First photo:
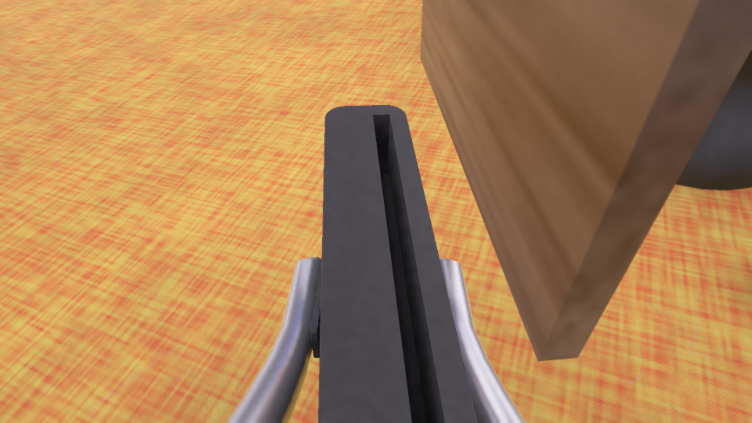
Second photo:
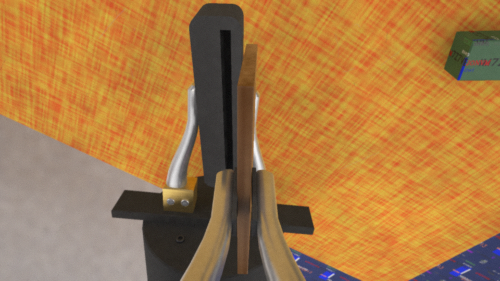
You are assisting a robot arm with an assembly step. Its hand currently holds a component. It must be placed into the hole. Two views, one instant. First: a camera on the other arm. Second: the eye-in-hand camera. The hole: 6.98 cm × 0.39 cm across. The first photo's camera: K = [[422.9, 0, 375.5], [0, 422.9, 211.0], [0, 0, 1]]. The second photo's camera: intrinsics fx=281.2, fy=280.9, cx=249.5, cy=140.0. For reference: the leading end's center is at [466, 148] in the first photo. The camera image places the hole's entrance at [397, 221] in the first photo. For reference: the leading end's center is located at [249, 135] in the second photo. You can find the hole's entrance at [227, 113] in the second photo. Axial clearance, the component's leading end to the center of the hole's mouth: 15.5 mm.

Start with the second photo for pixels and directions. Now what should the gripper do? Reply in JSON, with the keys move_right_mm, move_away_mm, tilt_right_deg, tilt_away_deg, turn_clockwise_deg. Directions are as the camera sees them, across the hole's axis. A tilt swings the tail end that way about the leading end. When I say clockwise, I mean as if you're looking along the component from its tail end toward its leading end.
{"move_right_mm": -9.7, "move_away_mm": 0.4, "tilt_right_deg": 2, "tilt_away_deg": 3, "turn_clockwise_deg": 0}
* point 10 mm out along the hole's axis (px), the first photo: [400, 177]
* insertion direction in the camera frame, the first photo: [-0.01, 0.71, 0.70]
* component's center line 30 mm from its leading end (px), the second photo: [245, 187]
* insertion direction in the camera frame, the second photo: [0.01, -0.59, 0.81]
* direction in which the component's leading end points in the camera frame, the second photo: [0.04, -0.54, 0.84]
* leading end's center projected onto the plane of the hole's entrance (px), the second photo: [250, 114]
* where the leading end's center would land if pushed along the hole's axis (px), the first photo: [452, 219]
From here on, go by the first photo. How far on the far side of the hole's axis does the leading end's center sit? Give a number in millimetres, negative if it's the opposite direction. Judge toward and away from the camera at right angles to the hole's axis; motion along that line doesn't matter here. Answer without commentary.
2.1
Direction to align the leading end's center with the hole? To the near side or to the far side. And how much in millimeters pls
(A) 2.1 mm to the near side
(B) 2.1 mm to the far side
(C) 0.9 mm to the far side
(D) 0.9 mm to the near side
A
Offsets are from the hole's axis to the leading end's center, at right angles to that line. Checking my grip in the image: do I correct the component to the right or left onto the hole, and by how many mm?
Left, 9.5 mm
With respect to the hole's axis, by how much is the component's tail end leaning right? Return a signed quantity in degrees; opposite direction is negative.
-3
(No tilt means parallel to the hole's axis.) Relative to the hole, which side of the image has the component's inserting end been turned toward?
Right
